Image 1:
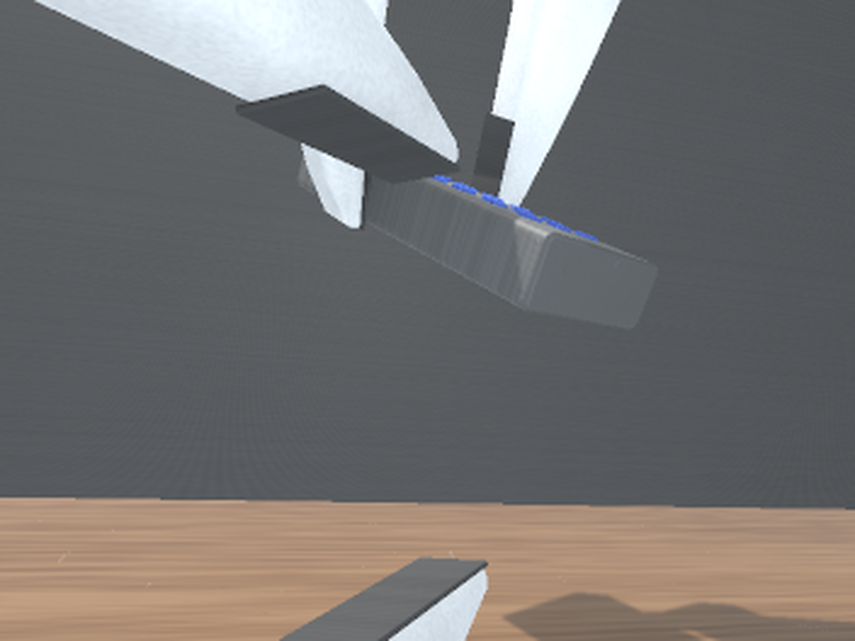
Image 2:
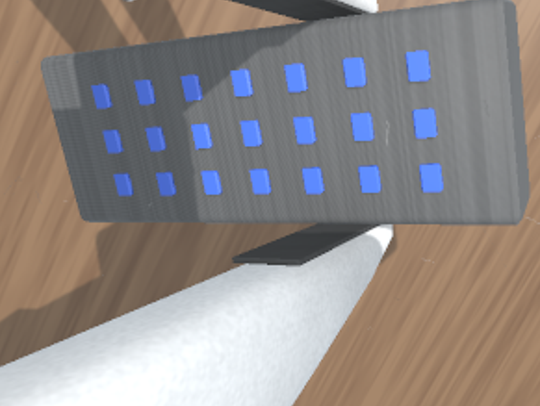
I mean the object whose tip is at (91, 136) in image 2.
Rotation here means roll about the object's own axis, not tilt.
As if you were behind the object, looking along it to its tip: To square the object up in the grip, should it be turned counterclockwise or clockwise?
Clockwise
